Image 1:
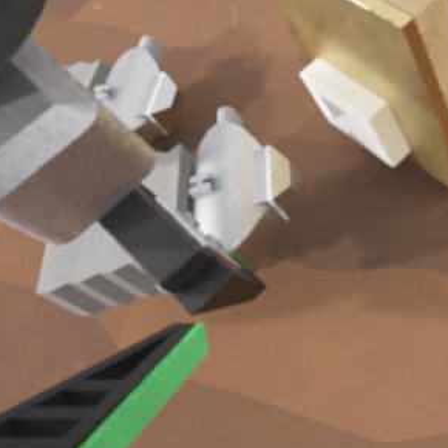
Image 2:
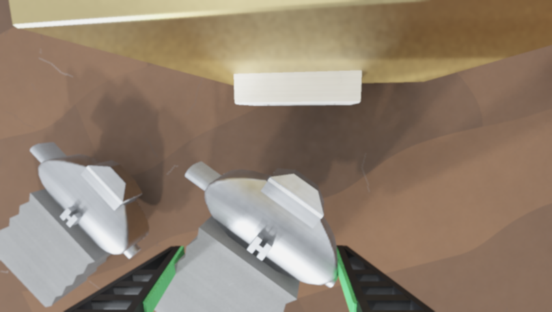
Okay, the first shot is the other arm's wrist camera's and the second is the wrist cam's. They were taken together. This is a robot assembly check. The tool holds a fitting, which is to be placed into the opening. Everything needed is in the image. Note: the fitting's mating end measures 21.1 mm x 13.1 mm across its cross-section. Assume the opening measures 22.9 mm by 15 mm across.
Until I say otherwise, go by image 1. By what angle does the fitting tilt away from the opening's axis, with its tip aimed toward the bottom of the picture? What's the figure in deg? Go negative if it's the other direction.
25
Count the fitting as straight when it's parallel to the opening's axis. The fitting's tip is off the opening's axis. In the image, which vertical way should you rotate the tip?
Up
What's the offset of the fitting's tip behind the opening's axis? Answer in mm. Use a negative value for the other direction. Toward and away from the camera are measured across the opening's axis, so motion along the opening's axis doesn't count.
-1.7
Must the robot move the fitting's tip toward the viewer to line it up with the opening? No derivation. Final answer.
no
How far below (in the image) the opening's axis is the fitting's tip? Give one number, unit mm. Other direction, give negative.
1.9
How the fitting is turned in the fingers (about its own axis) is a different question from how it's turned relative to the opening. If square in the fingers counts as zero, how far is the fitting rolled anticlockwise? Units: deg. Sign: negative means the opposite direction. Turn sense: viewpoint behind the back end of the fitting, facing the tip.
11
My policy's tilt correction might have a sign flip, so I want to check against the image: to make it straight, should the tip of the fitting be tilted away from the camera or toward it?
The tip should be tilted away from the camera.
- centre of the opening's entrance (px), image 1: [346, 121]
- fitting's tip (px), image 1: [293, 177]
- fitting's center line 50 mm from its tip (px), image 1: [143, 226]
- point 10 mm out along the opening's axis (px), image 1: [325, 141]
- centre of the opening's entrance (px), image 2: [299, 104]
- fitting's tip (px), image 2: [306, 180]
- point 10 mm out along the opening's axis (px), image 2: [299, 134]
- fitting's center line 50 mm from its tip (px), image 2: [232, 279]
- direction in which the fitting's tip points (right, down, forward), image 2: [0.55, -0.79, -0.25]
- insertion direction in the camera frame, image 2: [-0.01, -0.98, -0.17]
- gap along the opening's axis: 25.6 mm
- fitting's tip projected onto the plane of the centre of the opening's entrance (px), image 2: [307, 104]
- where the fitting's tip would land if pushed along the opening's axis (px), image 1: [351, 124]
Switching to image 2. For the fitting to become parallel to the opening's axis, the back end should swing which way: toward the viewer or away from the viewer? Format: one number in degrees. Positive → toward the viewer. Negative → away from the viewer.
4
